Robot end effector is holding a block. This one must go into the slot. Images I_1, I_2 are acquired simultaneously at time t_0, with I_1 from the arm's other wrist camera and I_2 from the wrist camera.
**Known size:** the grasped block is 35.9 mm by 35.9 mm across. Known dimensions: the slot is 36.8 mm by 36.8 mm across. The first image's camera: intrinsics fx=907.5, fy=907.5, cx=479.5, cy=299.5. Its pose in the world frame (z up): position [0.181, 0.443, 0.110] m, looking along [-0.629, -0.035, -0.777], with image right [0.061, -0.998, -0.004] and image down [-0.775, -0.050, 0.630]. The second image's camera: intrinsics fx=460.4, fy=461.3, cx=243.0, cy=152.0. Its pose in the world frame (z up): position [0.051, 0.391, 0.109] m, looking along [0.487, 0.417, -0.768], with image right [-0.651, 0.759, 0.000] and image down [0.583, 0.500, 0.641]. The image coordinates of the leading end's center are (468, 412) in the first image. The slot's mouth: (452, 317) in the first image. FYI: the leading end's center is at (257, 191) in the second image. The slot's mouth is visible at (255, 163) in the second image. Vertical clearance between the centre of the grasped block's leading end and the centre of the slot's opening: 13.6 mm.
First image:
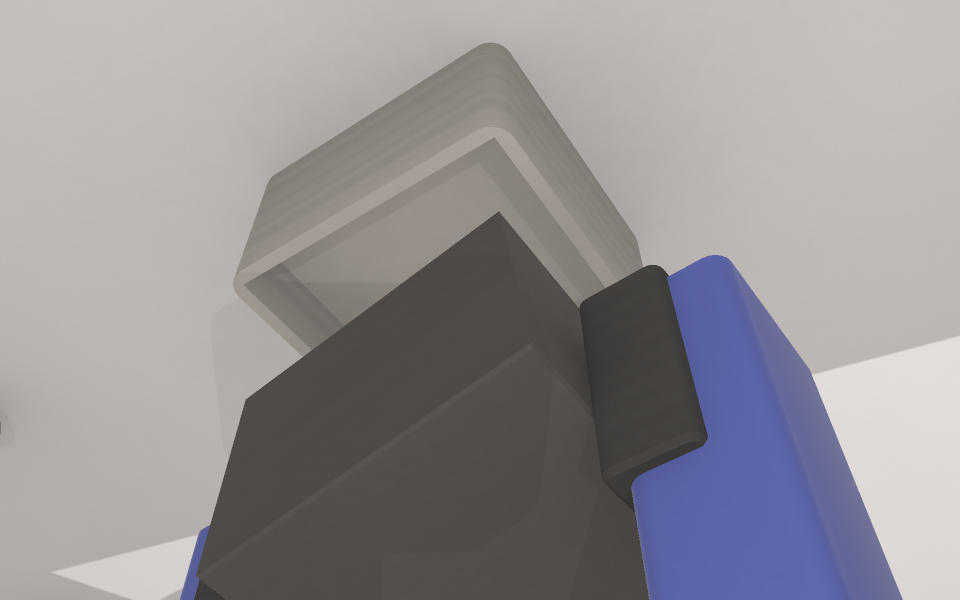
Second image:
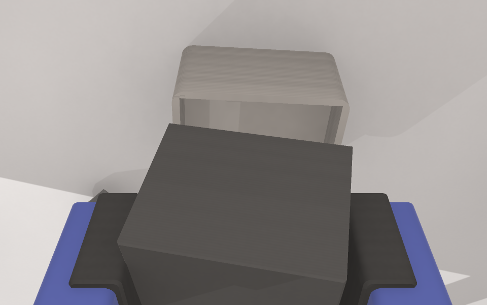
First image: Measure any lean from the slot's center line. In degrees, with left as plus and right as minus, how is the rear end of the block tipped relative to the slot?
-4.1°

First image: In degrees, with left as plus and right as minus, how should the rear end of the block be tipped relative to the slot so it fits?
+4.1°

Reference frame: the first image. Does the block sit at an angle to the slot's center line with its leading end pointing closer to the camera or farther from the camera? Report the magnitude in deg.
Farther, 12.4°

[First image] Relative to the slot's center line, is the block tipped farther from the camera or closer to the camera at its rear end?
Closer
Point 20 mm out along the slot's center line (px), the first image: (446, 435)
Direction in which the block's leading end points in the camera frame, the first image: [-0.07, -0.45, 0.89]

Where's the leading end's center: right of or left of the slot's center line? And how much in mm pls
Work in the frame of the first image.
Right, 2.3 mm
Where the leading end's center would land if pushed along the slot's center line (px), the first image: (469, 336)
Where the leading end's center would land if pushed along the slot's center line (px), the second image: (256, 152)

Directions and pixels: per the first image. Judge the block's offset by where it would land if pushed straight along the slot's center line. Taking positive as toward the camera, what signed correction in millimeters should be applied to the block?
+3.1 mm

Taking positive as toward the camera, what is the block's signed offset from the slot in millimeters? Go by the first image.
-3.1 mm

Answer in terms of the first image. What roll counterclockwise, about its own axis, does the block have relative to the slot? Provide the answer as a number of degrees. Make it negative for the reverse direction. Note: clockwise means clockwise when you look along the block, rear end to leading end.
+3.4
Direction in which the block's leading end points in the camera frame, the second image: [0.19, -0.72, 0.67]
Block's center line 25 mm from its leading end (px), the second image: (234, 295)
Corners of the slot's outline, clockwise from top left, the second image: (179, 98), (343, 106), (316, 216), (183, 211)
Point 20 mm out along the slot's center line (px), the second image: (257, 225)

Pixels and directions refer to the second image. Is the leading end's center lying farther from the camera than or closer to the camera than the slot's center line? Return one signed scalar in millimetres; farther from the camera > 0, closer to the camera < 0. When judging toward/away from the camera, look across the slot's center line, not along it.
-3.9
